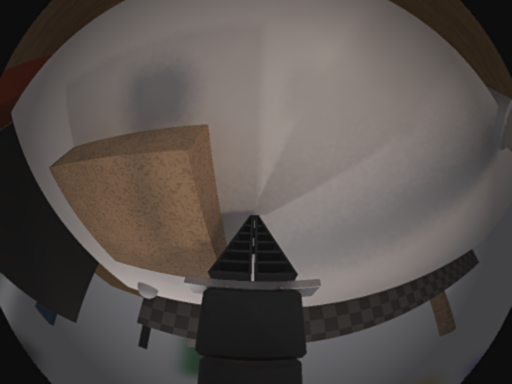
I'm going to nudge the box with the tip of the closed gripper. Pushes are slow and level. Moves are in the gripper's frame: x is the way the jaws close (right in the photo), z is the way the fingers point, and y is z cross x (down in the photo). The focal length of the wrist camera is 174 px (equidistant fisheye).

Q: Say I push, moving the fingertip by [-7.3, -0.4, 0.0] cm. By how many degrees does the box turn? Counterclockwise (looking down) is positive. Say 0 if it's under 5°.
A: 0
